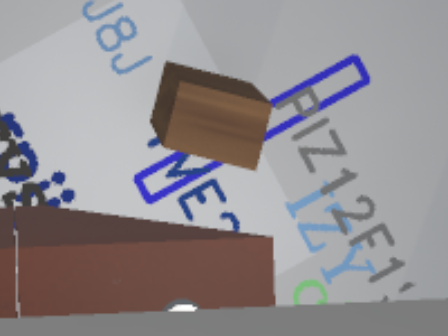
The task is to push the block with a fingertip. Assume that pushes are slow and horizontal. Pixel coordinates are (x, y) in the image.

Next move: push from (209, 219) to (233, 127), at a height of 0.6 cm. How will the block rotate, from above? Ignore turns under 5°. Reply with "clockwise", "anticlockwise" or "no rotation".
anticlockwise
